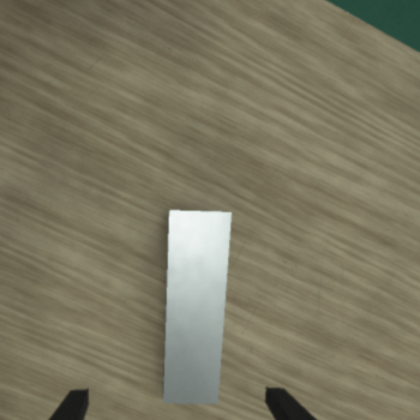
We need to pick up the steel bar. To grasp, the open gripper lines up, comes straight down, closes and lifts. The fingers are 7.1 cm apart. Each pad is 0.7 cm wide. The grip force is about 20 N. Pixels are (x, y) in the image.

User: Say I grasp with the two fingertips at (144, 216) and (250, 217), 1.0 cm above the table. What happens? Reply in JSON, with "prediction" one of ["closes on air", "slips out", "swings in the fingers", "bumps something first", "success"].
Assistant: {"prediction": "swings in the fingers"}
